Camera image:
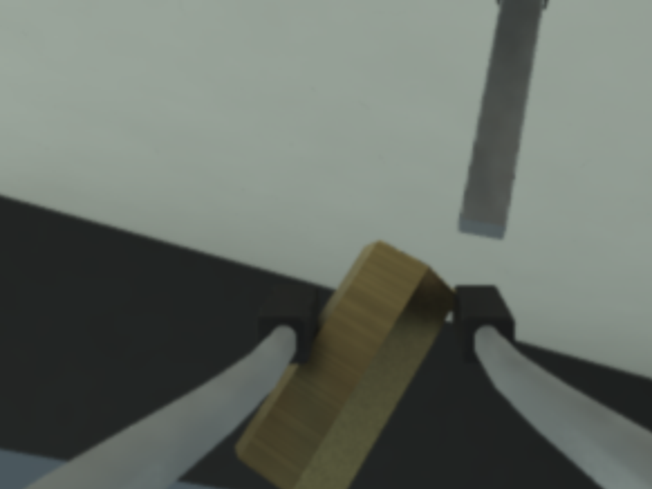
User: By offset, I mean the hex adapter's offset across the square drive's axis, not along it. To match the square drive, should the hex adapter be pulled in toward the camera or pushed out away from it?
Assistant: Pushed out
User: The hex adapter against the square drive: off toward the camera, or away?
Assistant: toward the camera
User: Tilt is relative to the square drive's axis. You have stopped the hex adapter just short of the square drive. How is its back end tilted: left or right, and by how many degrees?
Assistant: Left, 19°
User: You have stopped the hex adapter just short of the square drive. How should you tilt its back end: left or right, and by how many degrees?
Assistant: Right, 19°
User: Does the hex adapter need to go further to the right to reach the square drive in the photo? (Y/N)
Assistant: Y
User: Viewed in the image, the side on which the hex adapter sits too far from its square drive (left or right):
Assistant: Left
